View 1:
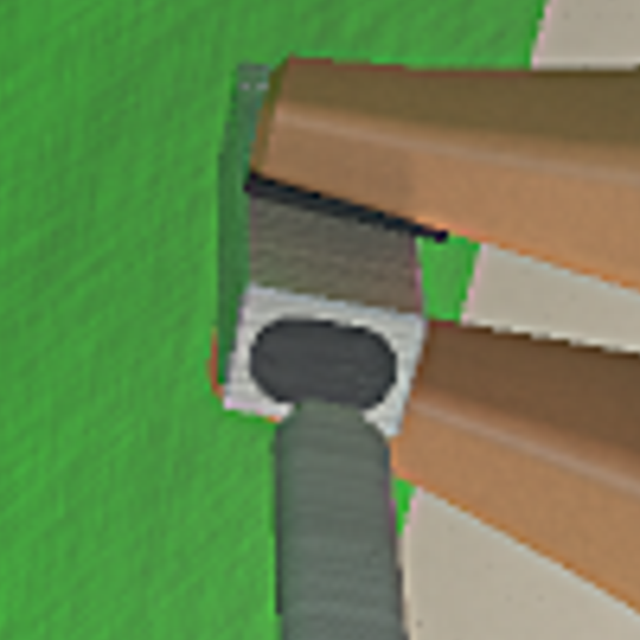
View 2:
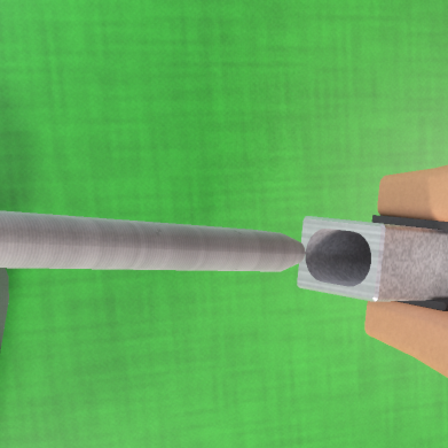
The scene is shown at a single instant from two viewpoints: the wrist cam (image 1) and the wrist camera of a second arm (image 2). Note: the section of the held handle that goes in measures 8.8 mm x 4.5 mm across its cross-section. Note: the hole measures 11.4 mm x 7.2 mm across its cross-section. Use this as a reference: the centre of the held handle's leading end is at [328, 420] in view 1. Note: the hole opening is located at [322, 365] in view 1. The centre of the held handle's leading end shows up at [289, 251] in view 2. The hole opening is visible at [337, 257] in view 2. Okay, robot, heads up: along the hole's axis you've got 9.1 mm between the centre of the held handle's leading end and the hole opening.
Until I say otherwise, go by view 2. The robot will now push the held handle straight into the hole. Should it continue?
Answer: Yes. It's lined up and straight, so push it straight in.
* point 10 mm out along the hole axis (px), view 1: [327, 432]
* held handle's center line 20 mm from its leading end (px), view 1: [338, 567]
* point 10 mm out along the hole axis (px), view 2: [283, 254]
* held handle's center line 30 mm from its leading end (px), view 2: [54, 240]
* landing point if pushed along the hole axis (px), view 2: [337, 253]
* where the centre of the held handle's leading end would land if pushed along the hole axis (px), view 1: [324, 360]
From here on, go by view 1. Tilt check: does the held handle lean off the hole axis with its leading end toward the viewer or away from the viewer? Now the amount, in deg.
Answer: 0°
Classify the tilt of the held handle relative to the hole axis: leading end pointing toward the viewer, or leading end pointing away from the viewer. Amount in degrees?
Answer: 0°
